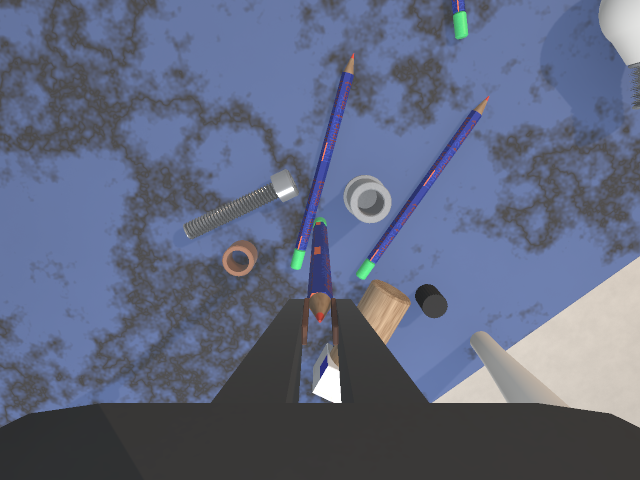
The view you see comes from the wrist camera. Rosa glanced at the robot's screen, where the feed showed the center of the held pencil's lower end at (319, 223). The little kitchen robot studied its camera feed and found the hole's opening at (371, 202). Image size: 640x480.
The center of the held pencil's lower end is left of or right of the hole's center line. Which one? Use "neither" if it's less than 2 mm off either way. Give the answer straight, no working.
Left

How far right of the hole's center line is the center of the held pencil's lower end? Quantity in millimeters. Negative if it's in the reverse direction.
-30

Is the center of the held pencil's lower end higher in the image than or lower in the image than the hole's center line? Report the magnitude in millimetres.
12 mm lower
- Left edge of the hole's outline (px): (357, 202)
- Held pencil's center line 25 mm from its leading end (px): (319, 231)
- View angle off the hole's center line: 10 degrees
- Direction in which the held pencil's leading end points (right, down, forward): [0.00, -0.21, 0.98]

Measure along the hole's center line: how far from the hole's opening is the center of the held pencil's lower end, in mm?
Hard to tell from nearly end-on: about 0 to 9 mm. A look from the side would help.
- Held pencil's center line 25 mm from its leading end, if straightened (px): (319, 231)
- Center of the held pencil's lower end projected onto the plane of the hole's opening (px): (319, 223)
